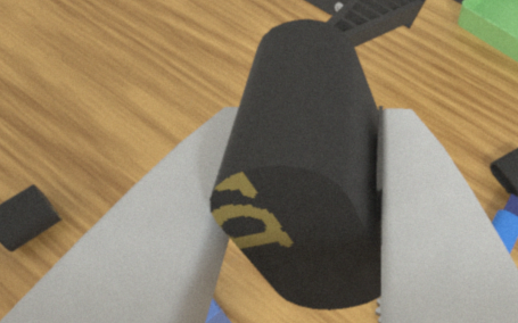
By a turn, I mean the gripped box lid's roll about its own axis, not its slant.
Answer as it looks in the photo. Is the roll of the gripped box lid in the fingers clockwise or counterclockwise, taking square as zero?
Counterclockwise
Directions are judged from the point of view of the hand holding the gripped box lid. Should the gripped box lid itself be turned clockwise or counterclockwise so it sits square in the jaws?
Clockwise
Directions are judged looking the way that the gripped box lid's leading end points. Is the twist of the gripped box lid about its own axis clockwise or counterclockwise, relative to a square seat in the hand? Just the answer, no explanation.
Counterclockwise
